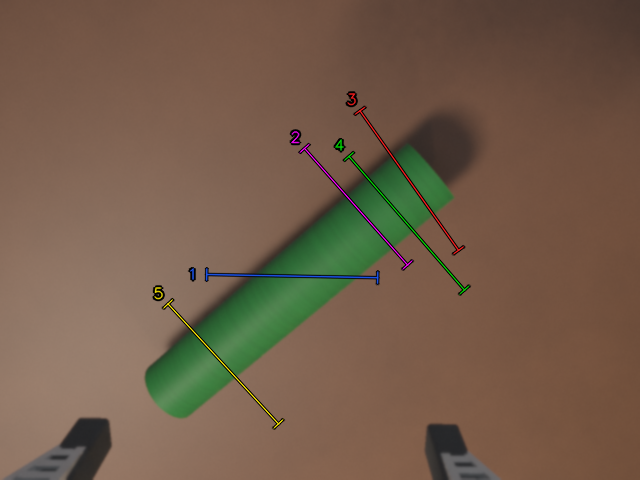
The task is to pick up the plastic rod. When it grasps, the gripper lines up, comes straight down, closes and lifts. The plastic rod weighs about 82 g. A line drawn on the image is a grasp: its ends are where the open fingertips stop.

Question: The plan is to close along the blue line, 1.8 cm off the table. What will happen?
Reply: It slips out of the fingers as they lift.
